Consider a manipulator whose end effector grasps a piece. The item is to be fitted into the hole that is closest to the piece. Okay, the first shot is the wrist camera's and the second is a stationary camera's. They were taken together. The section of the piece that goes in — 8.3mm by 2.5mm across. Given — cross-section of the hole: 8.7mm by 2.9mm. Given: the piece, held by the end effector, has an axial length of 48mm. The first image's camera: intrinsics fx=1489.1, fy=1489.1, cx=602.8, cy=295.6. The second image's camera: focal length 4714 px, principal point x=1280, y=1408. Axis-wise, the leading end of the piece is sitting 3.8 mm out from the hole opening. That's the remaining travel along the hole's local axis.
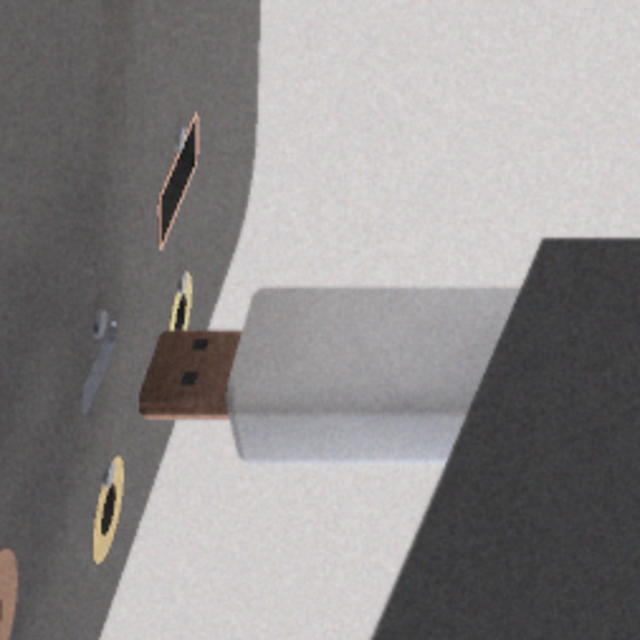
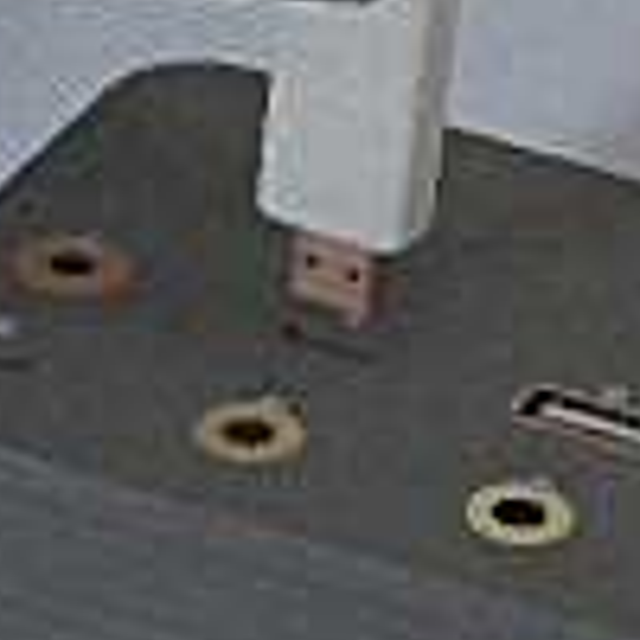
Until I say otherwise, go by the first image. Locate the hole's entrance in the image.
x=99, y=366

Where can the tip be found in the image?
x=152, y=374

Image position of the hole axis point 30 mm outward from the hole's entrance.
x=508, y=425

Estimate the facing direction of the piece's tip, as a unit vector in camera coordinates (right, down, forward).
[-1.00, 0.00, 0.00]

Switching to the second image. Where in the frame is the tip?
x=332, y=302

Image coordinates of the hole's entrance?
x=332, y=342

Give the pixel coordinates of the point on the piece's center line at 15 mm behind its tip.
x=354, y=127

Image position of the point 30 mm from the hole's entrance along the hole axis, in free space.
x=339, y=7

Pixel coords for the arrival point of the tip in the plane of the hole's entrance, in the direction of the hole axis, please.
x=332, y=342

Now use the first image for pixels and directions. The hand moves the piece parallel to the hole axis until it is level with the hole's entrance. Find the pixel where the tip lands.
x=99, y=366

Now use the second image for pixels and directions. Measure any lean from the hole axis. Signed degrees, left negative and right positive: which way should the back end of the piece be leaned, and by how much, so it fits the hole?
-5°

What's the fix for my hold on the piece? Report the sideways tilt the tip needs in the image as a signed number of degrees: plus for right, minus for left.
5°

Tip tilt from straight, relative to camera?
9° toward the camera.
